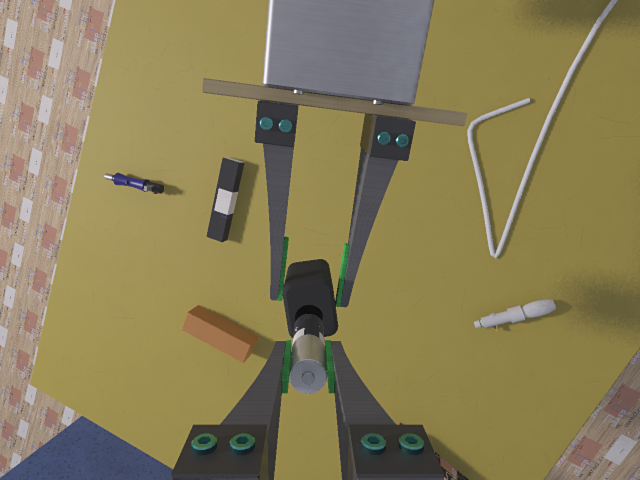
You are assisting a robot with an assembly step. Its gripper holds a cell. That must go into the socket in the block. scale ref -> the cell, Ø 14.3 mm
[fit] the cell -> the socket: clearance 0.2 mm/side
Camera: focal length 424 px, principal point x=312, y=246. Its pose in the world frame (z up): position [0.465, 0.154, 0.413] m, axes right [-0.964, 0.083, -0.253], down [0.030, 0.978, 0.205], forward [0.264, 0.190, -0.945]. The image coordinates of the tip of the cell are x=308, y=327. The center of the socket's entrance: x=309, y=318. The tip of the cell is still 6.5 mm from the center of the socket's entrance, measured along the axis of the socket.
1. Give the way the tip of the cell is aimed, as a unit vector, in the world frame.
[0.26, 0.00, -0.97]

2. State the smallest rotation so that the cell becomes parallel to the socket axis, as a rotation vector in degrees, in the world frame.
[0, 0, 0]

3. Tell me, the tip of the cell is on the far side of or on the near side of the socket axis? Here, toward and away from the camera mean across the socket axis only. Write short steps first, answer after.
Tip at x=308, y=327, socket at x=309, y=318
Gap along the axis ≈ 6.5 mm
Pushed straight in, it lands at x=308, y=322
Its miss has a component of 3.9 px to the far side
Scale that way ≈ 1.87 px/mm
Offset = 3.9 / 1.87 = 2.1 mm
=> far side

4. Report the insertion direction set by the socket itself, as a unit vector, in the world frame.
[0.26, 0.00, -0.97]

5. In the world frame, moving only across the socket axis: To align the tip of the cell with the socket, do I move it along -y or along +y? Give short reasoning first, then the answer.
Move right ≈ 0.1 mm, along [-0.96, 0.10, -0.26]
Move to the far side ≈ -2.1 mm, along [0.09, 1.00, 0.03]
y: 0.1 × 0.1 + -2.1 × 1.0 = -2.1 mm
=> -y
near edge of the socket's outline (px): x=309, y=304
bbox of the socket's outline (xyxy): [294, 304, 323, 332]
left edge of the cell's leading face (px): x=294, y=327
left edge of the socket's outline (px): x=294, y=318
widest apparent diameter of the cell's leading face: 29 px
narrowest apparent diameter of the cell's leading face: 27 px
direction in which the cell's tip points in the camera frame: [0.00, -0.19, 0.98]
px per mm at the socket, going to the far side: 1.9
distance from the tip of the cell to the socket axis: 2.1 mm
